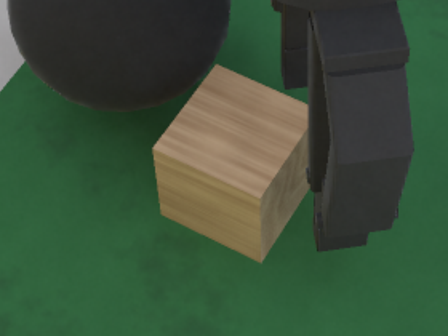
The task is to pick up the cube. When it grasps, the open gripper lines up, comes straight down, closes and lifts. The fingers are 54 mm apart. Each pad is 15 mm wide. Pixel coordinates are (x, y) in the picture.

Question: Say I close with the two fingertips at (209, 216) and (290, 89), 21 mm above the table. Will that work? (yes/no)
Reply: yes
